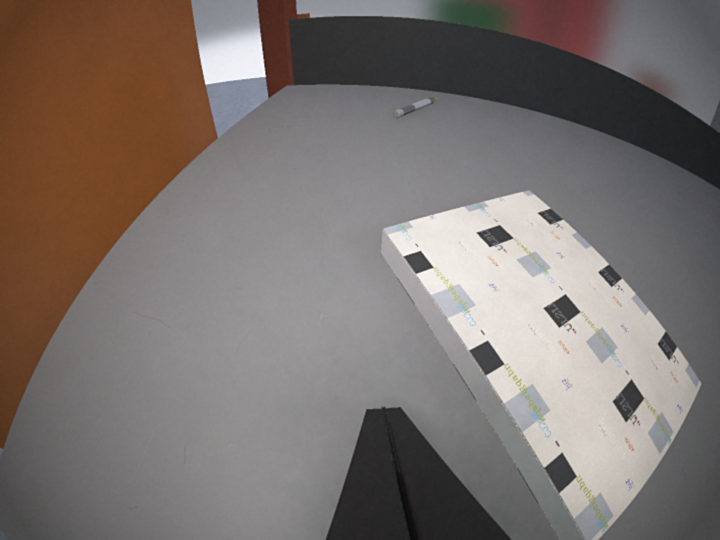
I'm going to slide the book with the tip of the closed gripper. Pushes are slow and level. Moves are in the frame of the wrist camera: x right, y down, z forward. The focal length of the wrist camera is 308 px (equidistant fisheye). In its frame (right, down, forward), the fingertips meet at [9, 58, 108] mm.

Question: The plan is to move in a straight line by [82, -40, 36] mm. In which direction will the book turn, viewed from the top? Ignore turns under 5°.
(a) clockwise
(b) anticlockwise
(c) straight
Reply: a

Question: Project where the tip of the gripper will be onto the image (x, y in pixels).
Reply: [531, 302]

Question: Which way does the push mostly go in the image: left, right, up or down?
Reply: right

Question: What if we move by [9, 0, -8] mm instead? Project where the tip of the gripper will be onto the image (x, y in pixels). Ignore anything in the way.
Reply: [409, 428]

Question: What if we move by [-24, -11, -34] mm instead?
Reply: [306, 441]

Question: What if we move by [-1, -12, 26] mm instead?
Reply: [378, 370]

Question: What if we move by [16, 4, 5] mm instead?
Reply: [421, 421]

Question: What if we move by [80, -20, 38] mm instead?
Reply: [524, 339]

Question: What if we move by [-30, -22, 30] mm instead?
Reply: [314, 345]
